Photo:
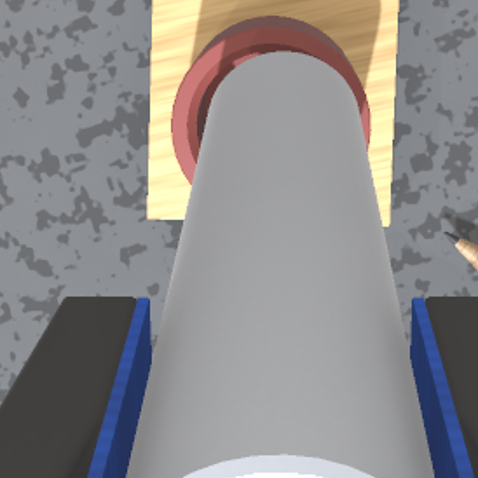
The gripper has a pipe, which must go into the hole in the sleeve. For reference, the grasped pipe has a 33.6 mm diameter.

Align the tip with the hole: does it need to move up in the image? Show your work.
Tip at (283, 123), hole at (271, 127)
Gap along the axis ≈ 4.3 mm
Pushed straight in, it lands at (283, 119)
Its miss has a component of 7.3 px up in the image
Scale that way ≈ 4.39 px/mm
Offset = 7.3 / 4.39 = 1.7 mm
=> no
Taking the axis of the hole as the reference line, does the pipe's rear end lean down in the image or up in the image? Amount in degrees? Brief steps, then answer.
Tip at (283, 123)
50 mm back along its center line: (282, 242)
If it were straight, that would be at (284, 187)
The difference has a component of 56.6 px down in the image
At about 5.95 px/mm, that's 56.6 / 5.95 = 9.5 mm
Its rear end leans asin(9.5 / 50) = 11° that way, so its tip points up in the image
=> 11 degrees down
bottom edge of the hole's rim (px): (271, 200)
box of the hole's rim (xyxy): [196, 52, 345, 200]
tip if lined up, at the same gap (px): (270, 131)
